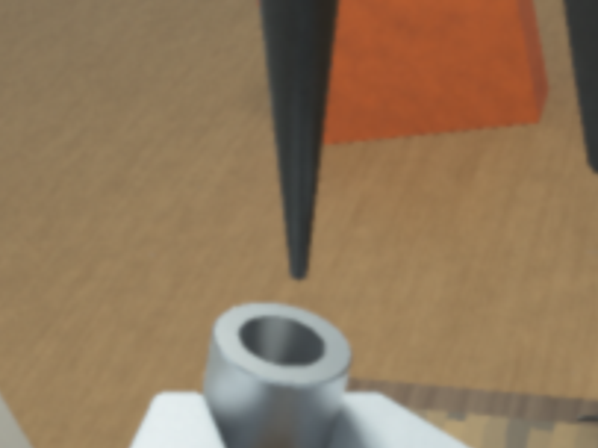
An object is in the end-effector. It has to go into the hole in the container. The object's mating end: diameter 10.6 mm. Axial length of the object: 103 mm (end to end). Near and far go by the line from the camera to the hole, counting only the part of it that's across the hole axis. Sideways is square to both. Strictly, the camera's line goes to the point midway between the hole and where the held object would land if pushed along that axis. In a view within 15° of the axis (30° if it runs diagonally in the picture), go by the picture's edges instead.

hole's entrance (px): [281, 340]
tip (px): [298, 275]
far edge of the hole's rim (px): [286, 317]
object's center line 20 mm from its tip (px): [298, 128]
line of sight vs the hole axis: 55°
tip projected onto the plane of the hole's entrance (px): [281, 357]
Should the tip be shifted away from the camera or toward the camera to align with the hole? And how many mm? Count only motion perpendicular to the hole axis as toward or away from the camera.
3.8 mm away
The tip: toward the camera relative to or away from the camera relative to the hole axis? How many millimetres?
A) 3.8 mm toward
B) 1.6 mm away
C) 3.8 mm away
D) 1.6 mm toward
A
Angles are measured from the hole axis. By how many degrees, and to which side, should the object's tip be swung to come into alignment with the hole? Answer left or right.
9 degrees, left
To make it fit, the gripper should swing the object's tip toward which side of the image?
Left
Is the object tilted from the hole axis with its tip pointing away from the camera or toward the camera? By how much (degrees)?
5° away
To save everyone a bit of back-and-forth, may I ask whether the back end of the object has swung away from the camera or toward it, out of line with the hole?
Toward
